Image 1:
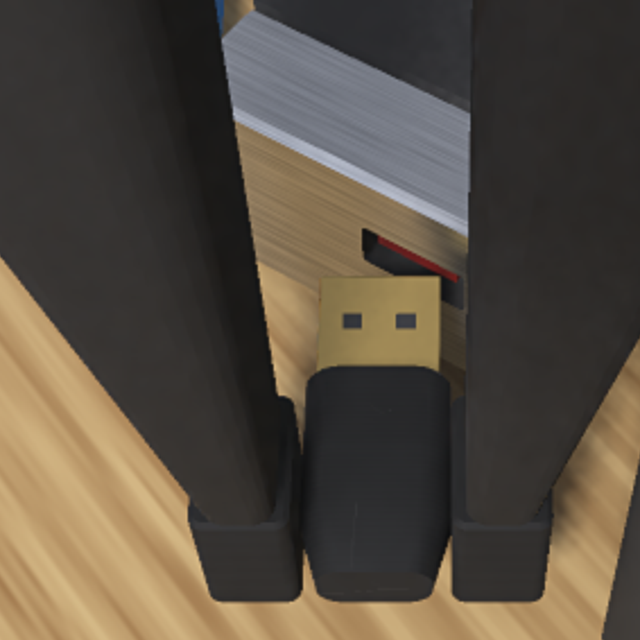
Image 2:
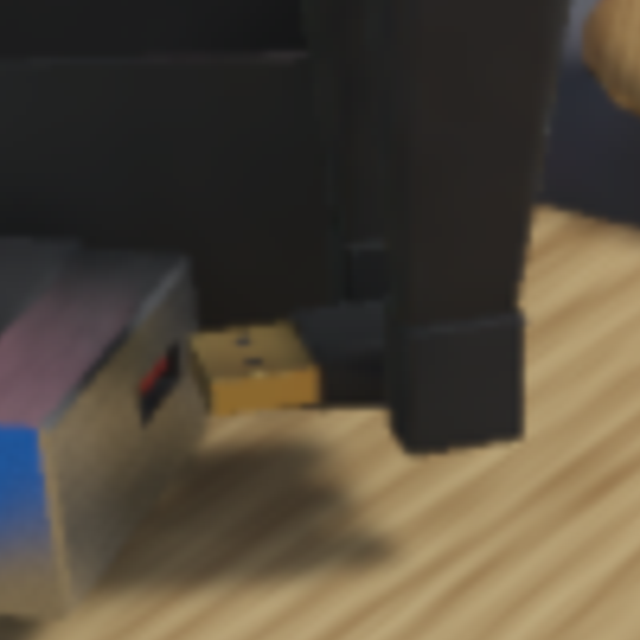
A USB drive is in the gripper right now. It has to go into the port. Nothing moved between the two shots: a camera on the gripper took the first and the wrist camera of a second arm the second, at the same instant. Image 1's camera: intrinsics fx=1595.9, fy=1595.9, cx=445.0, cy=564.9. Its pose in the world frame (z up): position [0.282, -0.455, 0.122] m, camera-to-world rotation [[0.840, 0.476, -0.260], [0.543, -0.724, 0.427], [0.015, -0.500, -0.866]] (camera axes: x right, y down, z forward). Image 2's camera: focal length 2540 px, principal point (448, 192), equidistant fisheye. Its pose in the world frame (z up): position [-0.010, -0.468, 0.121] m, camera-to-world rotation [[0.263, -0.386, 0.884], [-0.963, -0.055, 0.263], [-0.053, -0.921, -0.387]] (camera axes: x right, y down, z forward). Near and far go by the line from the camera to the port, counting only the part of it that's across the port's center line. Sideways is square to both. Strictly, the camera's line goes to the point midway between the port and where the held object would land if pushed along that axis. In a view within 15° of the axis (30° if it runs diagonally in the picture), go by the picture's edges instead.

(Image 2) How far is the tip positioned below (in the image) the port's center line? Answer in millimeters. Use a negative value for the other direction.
-1
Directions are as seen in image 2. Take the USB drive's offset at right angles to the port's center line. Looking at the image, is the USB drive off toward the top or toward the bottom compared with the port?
It's off toward the top of the image.
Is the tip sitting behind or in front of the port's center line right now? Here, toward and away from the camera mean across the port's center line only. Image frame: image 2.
In front
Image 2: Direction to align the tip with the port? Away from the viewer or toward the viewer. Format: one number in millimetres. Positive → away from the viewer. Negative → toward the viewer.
1
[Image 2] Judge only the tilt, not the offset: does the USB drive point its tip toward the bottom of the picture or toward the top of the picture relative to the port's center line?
Down
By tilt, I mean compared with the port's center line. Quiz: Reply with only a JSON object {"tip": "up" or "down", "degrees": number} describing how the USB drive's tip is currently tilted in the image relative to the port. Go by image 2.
{"tip": "down", "degrees": 12}
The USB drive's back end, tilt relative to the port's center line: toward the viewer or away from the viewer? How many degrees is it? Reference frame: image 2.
Away, 31 deg
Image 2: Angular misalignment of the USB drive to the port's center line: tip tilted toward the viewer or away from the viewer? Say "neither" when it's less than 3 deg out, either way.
Toward
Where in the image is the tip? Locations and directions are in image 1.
(381, 288)
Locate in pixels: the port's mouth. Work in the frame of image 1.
(412, 269)
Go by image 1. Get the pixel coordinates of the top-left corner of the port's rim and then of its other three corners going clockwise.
(361, 225), (465, 279), (464, 311), (362, 259)
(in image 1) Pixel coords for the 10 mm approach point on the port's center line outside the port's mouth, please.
(358, 333)
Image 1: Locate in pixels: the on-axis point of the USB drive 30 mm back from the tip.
(375, 550)
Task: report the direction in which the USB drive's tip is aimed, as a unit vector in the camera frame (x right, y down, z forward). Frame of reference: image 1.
[0.00, -0.89, 0.46]
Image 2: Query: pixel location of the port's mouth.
(159, 384)
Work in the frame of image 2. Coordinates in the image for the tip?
(198, 376)
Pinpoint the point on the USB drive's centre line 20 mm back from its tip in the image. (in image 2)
(373, 352)
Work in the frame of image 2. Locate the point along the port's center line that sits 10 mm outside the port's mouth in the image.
(243, 391)
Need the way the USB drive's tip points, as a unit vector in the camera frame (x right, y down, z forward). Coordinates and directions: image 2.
[-0.95, 0.12, -0.28]
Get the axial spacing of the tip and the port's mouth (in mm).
5 mm
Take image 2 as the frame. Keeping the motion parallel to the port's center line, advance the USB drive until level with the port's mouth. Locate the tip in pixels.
(156, 372)
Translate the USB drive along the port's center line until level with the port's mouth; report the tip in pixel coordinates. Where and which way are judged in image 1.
(408, 256)
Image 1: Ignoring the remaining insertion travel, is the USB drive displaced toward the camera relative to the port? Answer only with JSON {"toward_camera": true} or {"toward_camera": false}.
{"toward_camera": true}
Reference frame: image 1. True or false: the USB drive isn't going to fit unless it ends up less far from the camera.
False
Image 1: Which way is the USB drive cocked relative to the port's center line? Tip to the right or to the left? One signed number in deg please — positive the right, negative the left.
-31
